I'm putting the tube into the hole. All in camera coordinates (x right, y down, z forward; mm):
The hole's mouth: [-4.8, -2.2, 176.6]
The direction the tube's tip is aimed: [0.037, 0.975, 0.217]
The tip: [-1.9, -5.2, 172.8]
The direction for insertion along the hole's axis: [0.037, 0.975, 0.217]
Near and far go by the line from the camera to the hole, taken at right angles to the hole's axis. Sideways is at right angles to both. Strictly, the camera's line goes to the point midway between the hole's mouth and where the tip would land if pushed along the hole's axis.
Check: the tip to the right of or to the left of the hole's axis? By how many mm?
right, 2.9 mm

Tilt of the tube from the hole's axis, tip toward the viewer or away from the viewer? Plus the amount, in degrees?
0.0 deg

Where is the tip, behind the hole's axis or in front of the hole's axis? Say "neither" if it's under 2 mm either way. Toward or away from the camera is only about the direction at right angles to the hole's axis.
in front
